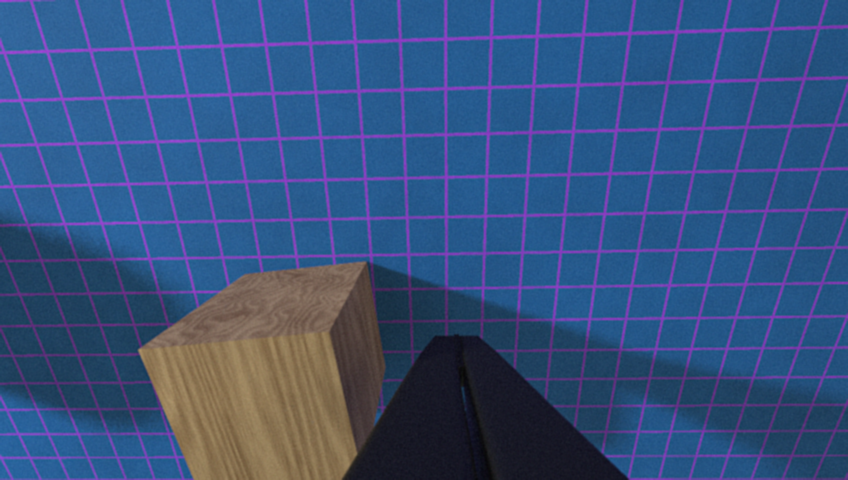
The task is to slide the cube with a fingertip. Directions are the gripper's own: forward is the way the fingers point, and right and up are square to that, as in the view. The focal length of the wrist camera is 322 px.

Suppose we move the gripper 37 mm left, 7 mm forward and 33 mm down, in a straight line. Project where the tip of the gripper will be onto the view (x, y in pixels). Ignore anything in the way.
(367, 399)

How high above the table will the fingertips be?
19 mm

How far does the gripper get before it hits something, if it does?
About 19 mm

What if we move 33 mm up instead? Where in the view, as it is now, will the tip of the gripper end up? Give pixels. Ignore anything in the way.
(458, 262)

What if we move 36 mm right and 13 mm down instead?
(548, 370)
